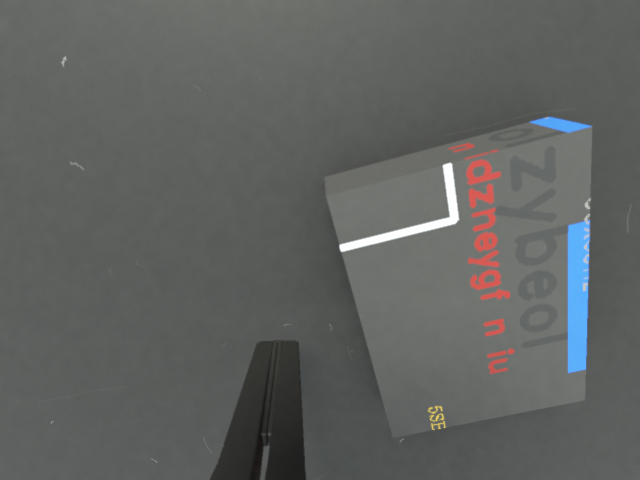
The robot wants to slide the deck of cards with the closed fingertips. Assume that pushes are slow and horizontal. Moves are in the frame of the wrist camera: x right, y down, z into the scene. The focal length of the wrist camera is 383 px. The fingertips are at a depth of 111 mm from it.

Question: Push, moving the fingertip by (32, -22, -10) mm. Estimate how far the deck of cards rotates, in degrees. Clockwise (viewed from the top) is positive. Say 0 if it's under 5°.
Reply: 18

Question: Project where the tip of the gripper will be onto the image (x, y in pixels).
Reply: (395, 270)

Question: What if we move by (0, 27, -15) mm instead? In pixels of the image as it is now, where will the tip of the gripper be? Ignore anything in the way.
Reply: (272, 468)

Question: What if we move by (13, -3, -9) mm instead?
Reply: (321, 344)

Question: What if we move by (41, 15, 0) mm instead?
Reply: (418, 395)
